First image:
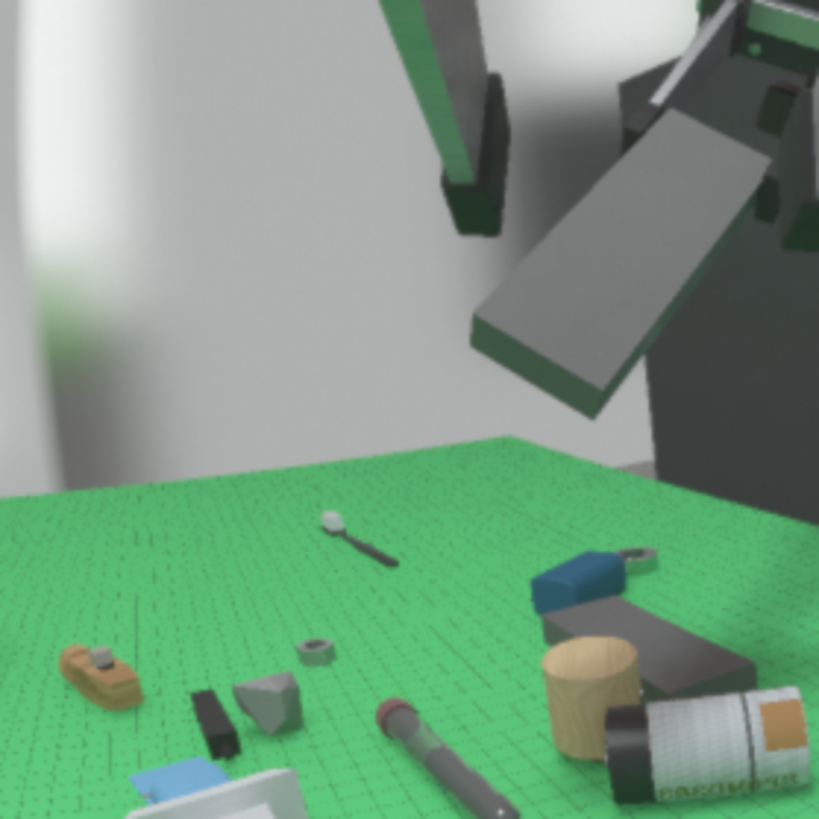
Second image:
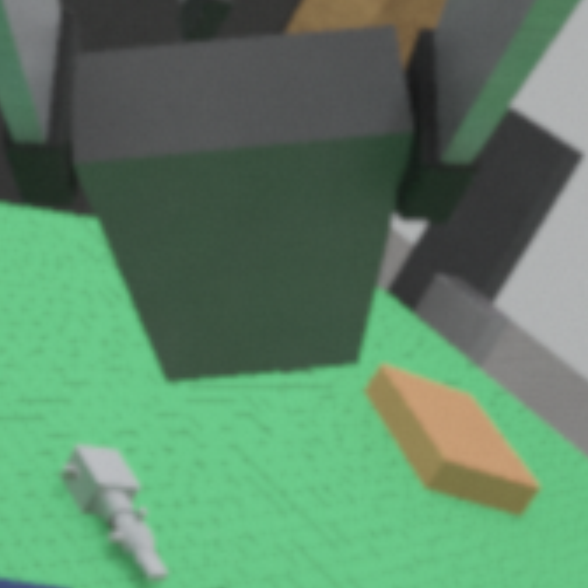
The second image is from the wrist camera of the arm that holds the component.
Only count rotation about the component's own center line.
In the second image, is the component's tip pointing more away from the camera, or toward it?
Away
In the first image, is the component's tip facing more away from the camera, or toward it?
Toward
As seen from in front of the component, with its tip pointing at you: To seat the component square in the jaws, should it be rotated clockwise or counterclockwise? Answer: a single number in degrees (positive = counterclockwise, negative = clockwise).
7
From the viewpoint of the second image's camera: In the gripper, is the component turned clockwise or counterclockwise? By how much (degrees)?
7° counterclockwise
